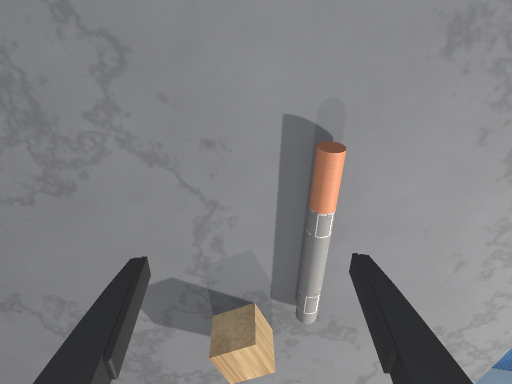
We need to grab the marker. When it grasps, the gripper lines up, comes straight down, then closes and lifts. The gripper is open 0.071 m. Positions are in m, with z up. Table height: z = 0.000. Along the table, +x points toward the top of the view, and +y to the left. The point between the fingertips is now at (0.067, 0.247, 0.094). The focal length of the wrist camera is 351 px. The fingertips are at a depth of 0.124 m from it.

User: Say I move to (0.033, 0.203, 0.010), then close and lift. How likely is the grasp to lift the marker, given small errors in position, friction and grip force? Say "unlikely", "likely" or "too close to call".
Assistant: too close to call
